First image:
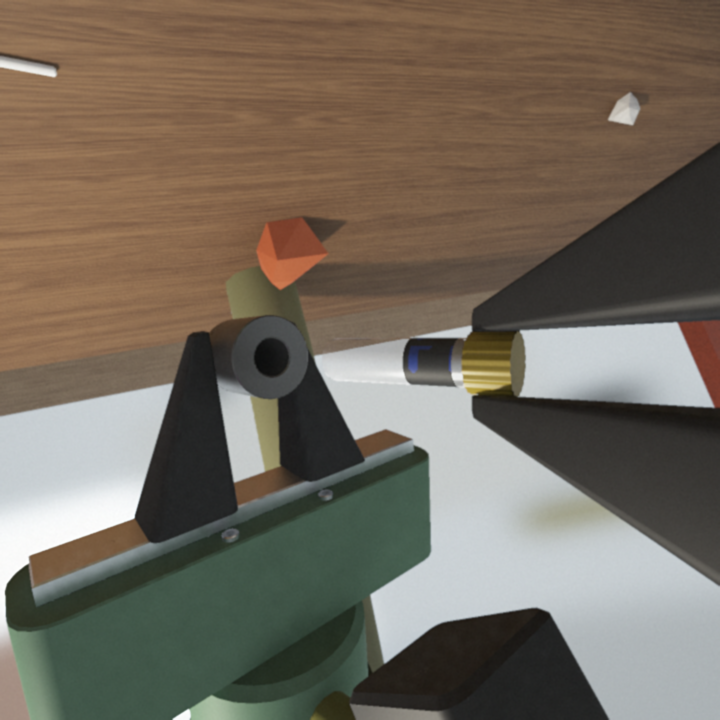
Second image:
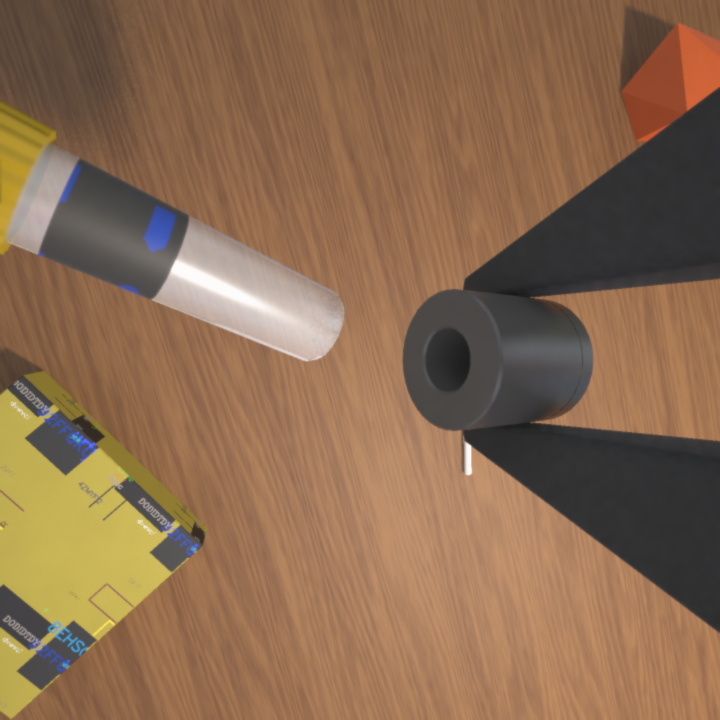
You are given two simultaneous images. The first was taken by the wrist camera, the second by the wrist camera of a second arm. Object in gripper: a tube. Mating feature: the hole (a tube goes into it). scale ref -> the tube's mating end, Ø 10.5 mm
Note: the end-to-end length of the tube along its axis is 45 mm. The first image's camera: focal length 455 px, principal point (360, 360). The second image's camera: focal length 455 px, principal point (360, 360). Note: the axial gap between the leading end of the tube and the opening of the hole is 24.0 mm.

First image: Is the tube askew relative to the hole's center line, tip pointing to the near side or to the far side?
Near side
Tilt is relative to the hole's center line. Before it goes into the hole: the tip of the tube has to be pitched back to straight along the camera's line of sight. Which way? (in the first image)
Away from the lens
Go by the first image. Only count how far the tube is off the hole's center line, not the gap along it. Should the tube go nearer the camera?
Yes
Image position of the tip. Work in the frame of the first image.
(333, 359)
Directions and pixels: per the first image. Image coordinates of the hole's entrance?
(272, 357)
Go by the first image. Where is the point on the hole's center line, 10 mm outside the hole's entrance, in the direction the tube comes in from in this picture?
(289, 358)
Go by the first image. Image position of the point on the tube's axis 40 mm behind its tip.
(492, 363)
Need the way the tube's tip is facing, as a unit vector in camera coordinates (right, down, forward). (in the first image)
[-0.85, -0.02, 0.53]
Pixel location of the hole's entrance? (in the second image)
(444, 360)
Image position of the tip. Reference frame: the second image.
(323, 328)
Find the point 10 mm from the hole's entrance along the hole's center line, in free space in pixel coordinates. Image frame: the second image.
(398, 360)
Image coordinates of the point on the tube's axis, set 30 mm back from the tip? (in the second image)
(92, 222)
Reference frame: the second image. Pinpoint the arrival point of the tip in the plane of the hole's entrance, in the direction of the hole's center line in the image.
(448, 333)
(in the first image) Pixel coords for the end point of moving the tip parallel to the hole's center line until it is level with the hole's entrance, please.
(286, 357)
